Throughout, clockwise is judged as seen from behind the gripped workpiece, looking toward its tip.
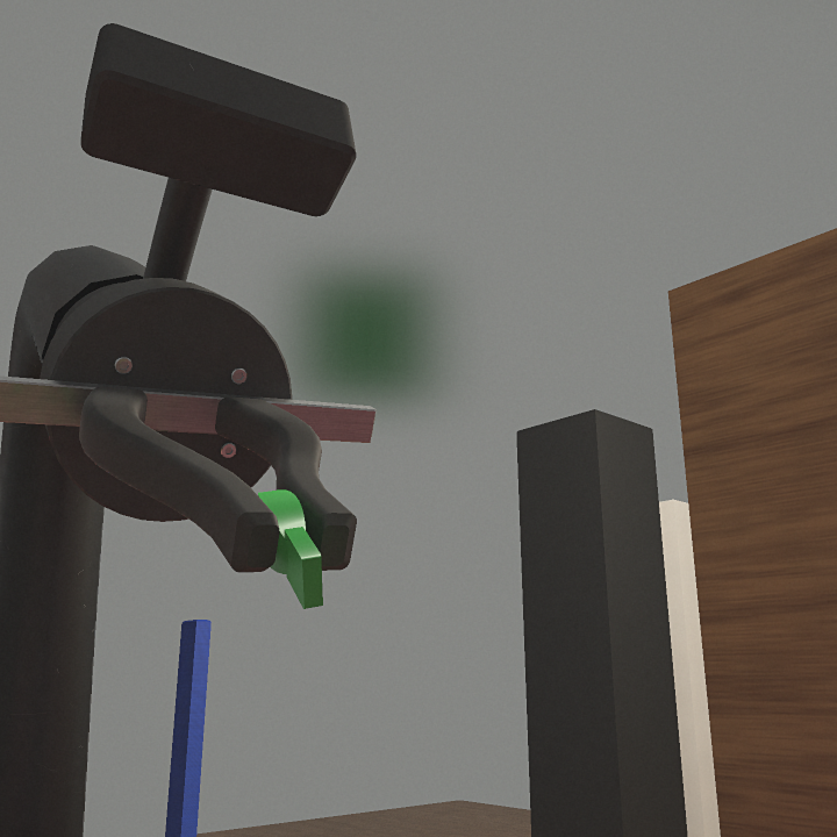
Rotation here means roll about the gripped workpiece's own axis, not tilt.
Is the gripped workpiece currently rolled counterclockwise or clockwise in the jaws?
clockwise

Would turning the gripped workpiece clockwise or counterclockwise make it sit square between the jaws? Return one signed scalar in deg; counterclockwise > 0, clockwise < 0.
12
